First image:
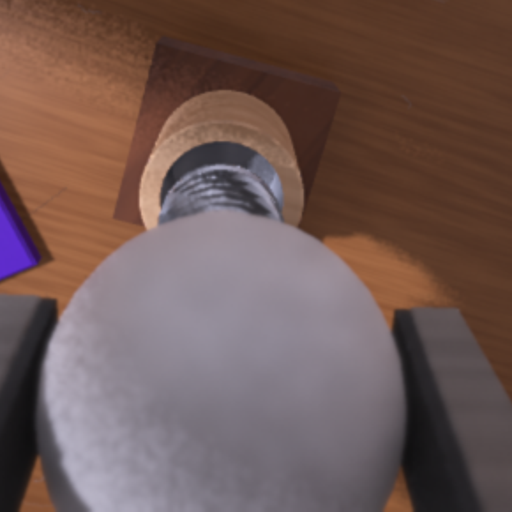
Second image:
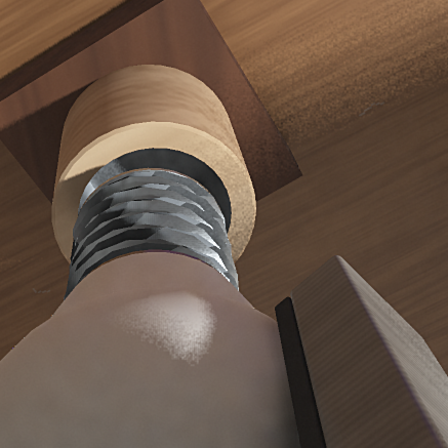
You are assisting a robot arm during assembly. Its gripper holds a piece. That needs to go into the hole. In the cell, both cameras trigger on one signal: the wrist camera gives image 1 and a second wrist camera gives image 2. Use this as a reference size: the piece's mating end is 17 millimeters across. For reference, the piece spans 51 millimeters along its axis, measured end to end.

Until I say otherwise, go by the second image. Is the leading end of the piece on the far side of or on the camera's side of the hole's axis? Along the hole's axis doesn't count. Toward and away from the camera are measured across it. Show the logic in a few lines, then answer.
The second image: leading end at (150,231), hole at (155,217)
The first image: leading end at (220,219), hole at (221,200)
Let g be the gap along the axis, d the offset away from the second image's camera, and s the offset to the right in the second image
s ≈ -0.7 mm
In the second image it looks 1.5 mm out along the axis: 0.49 g + 0.87 d + 0.01 s = 1.5
In the first image it looks 2.6 mm out along the axis: 0.37 g - 0.73 d - 0.58 s = 2.6
Solving: g = 4.4 mm, d = -0.8 mm
So: camera's side
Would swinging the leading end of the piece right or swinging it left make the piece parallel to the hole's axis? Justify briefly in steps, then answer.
Leading end at (150,231)
20 mm back along its center line: (154,352)
If it were straight, that would be at (160,348)
The difference has a component of 6.6 px left
At about 11.49 px/mm, that's 6.6 / 11.49 = 0.6 mm
Its rear end leans asin(0.6 / 20) = 2° that way, so its leading end points right
So: left
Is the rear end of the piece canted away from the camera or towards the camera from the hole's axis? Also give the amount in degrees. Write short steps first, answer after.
Leading end at (150,231)
20 mm back along its center line: (154,352)
If it were straight, that would be at (160,348)
The difference has a component of 3.4 px away from the camera
At about 9.15 px/mm, that's 3.4 / 9.15 = 0.4 mm
Its rear end leans asin(0.4 / 20) = 1° that way, so its leading end points towards the camera
So: away, 1°
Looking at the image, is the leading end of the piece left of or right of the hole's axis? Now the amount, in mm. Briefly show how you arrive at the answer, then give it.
Leading end at (150,231), hole at (155,217)
Gap along the axis ≈ 4.4 mm
Pushed straight in, it lands at (148,212)
Its miss has a component of 6.1 px left
Scale that way ≈ 8.69 px/mm
Offset = 6.1 / 8.69 = 0.7 mm
So: left, 0.7 mm
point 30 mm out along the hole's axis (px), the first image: (213,314)
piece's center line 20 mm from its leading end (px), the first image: (221,295)
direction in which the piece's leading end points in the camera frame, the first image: [-0.04, -0.21, 0.98]
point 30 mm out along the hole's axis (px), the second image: (174,399)
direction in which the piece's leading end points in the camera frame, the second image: [-0.07, -0.44, 0.89]
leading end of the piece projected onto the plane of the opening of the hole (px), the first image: (221,207)
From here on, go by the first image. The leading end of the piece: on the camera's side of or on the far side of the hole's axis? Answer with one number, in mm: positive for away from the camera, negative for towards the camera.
1.0
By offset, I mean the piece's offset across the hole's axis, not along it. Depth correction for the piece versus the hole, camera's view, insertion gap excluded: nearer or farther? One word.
nearer
